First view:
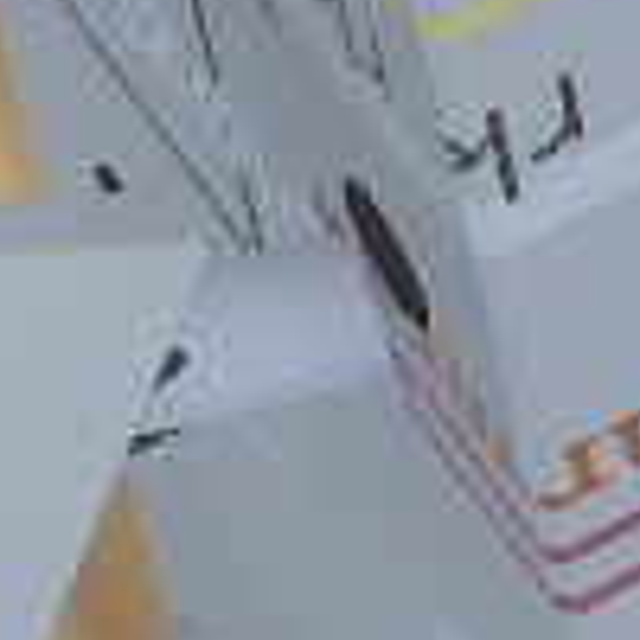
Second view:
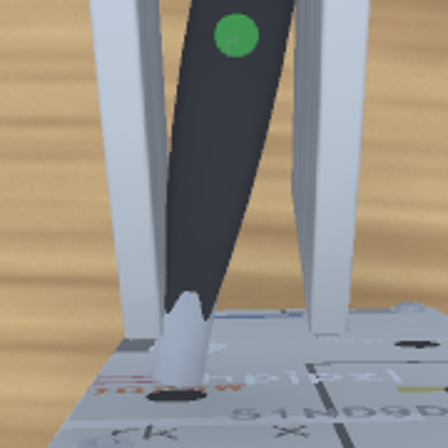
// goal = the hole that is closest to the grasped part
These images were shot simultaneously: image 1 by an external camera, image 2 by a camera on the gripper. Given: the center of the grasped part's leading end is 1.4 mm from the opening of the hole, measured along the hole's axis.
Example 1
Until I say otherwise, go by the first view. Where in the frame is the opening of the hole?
[385, 254]
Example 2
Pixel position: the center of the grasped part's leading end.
[360, 303]
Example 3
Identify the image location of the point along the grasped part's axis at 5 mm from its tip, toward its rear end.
[221, 339]
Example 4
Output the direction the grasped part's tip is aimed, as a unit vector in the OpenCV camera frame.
[0.93, -0.27, 0.25]
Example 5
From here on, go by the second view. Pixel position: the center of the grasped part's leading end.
[175, 378]
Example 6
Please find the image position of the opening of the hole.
[176, 395]
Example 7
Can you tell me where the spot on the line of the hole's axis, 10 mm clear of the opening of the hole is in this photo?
[172, 291]
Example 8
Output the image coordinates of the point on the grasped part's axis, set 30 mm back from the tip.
[230, 69]
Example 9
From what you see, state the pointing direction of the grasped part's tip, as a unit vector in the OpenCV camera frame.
[-0.17, 0.92, 0.35]
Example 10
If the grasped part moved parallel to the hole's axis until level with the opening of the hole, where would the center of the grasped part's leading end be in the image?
[176, 392]
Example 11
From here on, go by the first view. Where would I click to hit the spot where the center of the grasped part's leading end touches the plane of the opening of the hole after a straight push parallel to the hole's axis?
[394, 285]
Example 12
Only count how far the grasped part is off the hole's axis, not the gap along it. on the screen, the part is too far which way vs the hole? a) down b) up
a
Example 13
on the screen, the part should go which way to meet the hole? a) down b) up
b
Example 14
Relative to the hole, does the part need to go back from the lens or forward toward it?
Forward toward the lens, 1.3 mm.
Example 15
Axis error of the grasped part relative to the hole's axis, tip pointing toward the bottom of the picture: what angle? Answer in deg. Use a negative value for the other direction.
13
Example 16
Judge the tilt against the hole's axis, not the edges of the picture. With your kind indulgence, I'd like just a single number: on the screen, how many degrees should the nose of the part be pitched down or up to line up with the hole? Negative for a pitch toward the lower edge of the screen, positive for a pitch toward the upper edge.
+13°
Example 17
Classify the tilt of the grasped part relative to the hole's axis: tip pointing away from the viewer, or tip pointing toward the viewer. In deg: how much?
toward, 2 degrees
